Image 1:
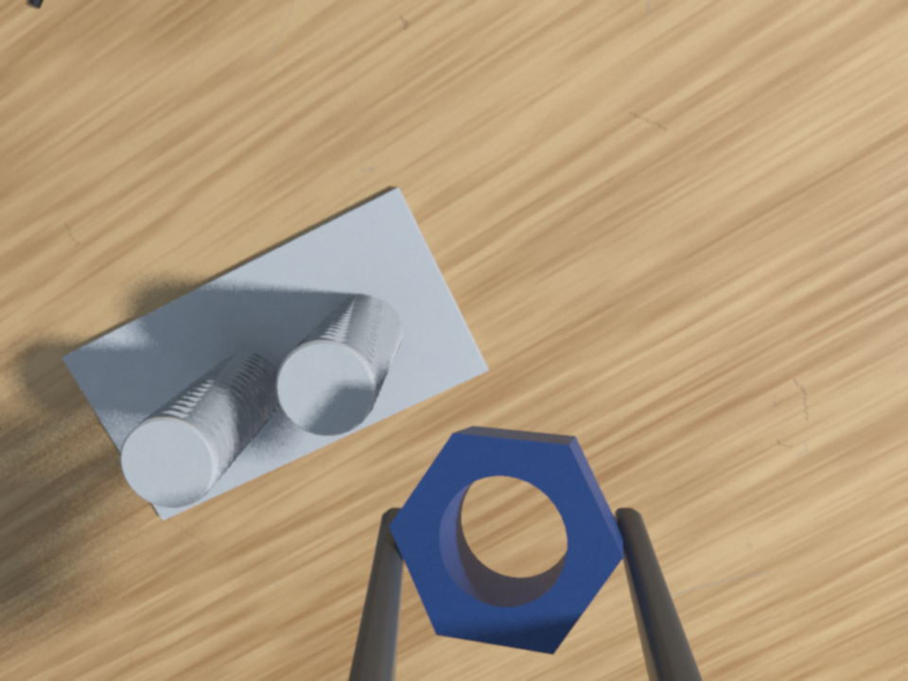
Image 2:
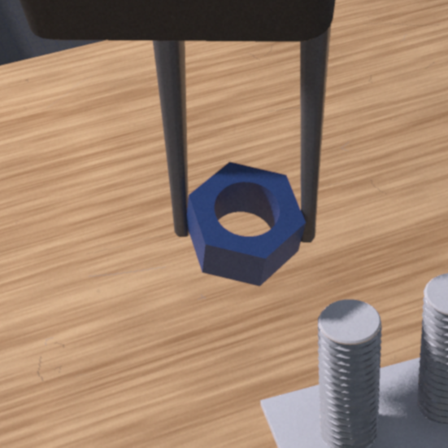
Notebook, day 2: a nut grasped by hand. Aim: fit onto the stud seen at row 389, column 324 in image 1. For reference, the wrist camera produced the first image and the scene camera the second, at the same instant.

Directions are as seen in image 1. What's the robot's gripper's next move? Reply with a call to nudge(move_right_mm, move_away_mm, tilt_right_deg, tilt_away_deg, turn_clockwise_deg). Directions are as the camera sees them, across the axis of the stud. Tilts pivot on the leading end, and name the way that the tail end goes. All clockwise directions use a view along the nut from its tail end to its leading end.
nudge(-39.7, -12.1, 14, 13, 0)
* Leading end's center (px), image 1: x=516, y=520
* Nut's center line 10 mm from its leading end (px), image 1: x=508, y=531
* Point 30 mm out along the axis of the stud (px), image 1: x=283, y=447
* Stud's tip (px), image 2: x=349, y=319
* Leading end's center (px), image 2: x=242, y=238
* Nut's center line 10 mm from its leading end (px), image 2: x=244, y=221
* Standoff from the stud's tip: 12.7 mm
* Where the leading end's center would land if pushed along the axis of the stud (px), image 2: x=244, y=267
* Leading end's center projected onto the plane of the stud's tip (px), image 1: x=513, y=489
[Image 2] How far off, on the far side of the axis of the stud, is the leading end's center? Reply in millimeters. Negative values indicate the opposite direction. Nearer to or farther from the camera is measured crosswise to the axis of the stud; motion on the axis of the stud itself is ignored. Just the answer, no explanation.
+25.5
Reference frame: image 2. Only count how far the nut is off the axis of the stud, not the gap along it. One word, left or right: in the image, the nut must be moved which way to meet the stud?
right
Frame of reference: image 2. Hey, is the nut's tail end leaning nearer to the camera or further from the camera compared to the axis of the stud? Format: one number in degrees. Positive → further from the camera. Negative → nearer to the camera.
-17.1
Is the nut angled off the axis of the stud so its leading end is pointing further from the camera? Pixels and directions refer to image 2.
Yes
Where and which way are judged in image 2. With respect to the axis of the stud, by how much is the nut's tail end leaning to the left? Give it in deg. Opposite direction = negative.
-8.5
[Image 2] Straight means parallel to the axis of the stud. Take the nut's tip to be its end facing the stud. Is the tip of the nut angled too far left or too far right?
Too far left
